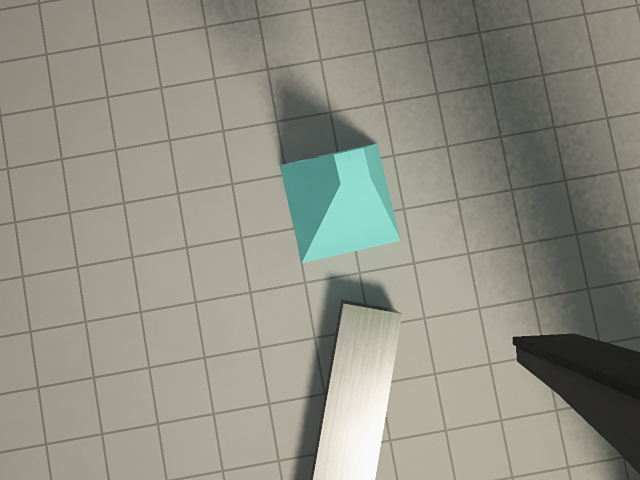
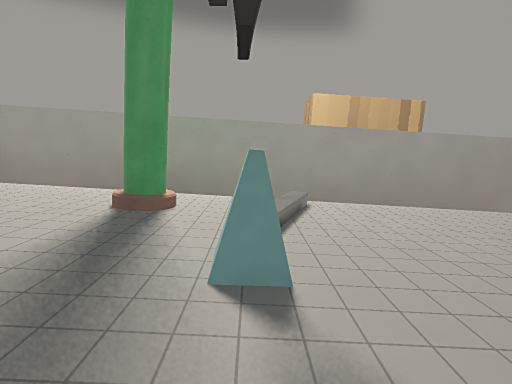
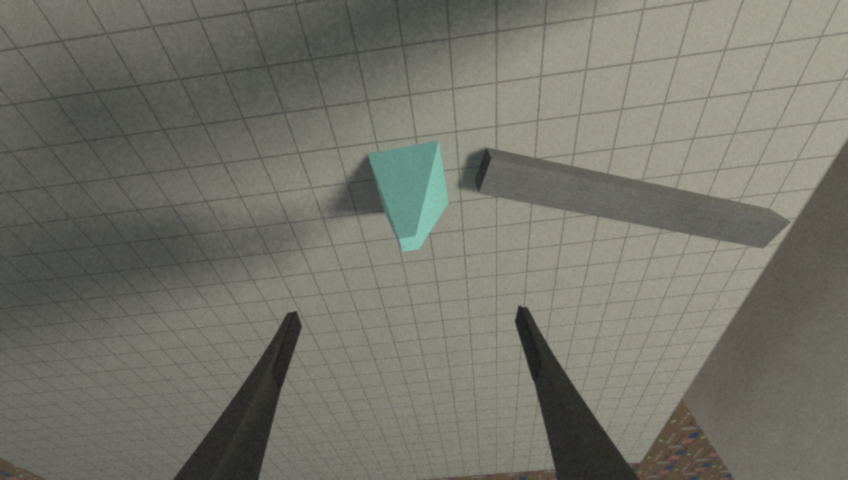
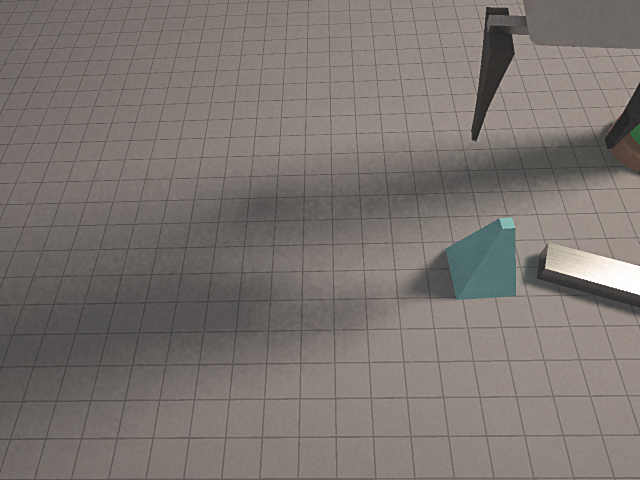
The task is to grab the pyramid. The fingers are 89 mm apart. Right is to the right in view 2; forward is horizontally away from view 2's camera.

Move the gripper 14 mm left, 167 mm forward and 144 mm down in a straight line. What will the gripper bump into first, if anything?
Nothing
